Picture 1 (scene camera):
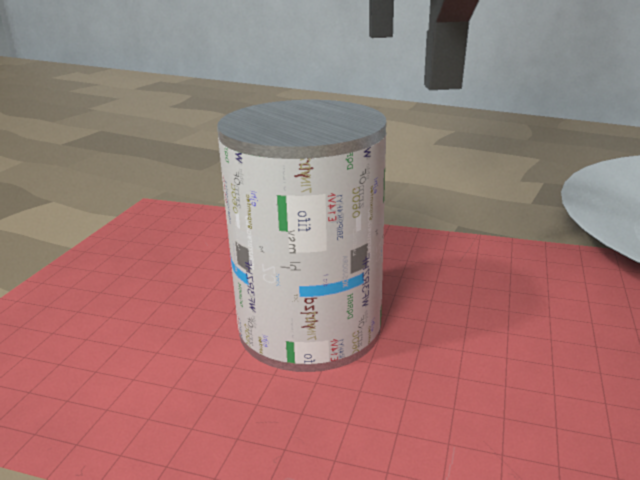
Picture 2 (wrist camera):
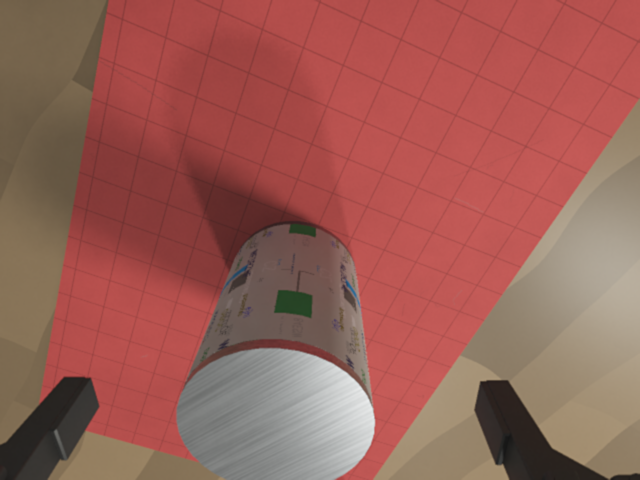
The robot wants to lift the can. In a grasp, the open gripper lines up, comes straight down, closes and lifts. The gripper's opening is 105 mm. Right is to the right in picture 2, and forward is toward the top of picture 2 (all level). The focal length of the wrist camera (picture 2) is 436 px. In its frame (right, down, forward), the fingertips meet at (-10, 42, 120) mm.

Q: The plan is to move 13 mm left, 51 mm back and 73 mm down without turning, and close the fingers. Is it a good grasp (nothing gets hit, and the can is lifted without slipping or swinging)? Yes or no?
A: Yes
